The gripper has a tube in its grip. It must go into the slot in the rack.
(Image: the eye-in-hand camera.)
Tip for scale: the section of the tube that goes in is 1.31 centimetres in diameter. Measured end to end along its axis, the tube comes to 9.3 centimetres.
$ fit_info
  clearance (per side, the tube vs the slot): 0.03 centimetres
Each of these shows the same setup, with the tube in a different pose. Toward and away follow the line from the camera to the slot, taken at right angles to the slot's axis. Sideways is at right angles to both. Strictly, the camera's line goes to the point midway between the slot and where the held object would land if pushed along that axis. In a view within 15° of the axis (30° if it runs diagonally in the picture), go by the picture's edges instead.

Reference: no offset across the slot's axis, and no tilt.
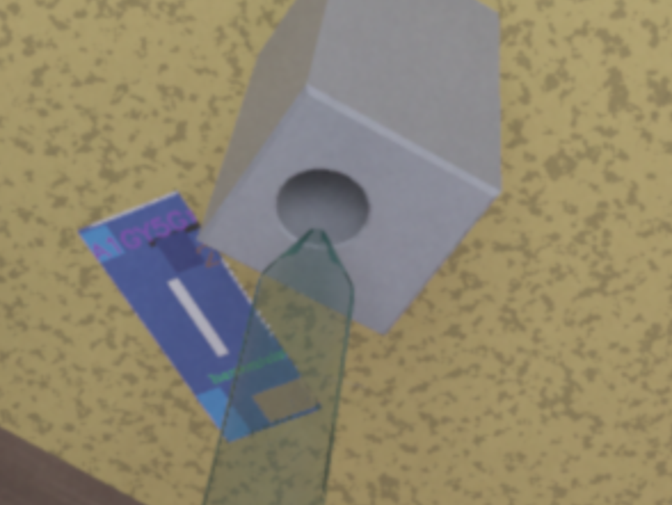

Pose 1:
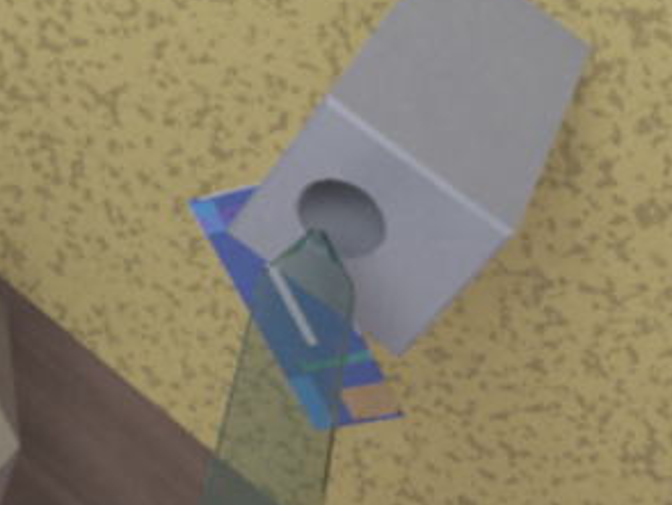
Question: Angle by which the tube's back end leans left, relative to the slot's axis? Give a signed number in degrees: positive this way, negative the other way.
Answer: -14
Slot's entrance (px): (339, 221)

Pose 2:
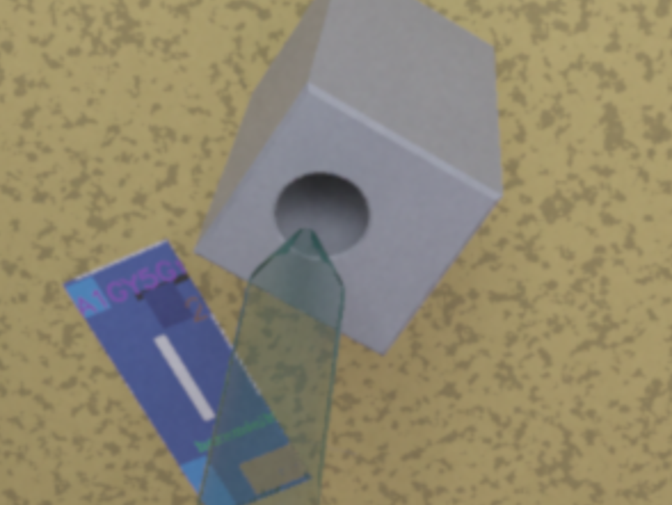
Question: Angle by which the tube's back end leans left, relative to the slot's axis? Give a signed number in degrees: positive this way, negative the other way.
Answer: -2
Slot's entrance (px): (321, 216)

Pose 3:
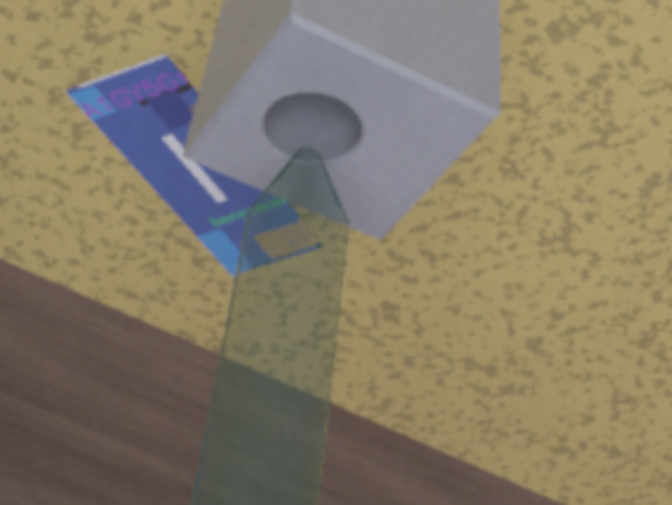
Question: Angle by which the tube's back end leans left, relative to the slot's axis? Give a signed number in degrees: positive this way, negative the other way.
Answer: 0
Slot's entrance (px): (312, 130)

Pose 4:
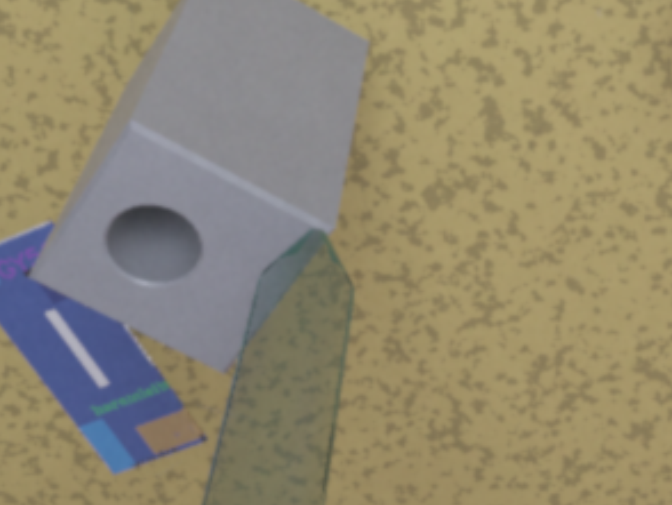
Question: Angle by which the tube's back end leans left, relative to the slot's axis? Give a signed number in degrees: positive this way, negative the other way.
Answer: 0
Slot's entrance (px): (153, 246)

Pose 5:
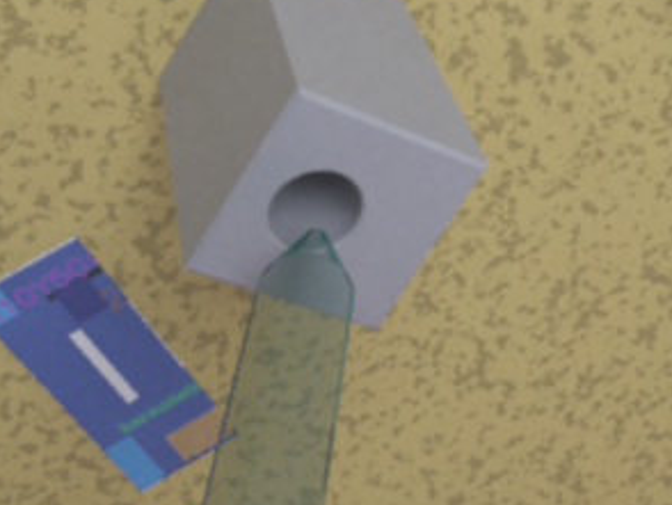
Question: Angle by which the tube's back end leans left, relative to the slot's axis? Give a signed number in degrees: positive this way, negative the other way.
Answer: 17
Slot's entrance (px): (315, 212)

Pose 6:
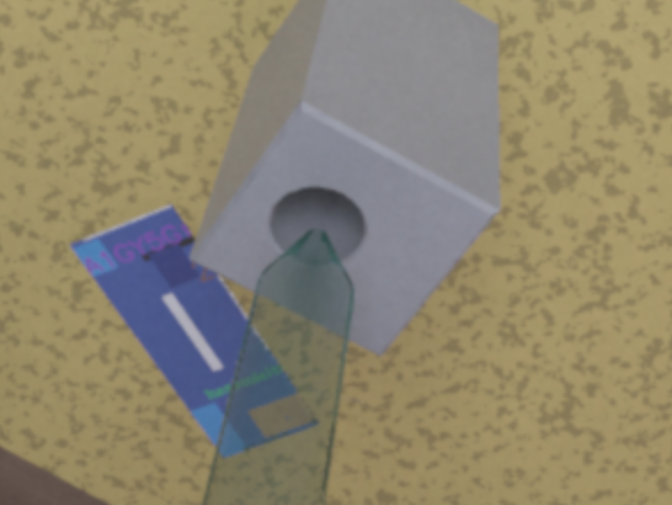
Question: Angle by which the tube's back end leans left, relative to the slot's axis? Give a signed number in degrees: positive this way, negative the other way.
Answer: 0
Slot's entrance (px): (317, 228)

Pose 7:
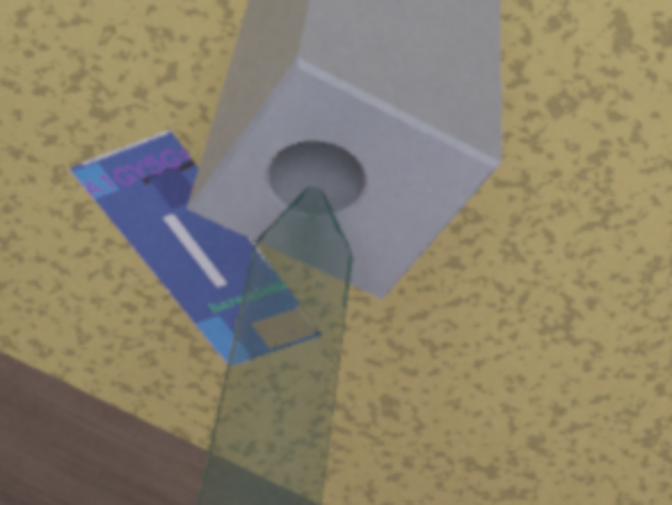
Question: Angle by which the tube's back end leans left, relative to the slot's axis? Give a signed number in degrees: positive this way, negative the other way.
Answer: 0
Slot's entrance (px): (316, 180)
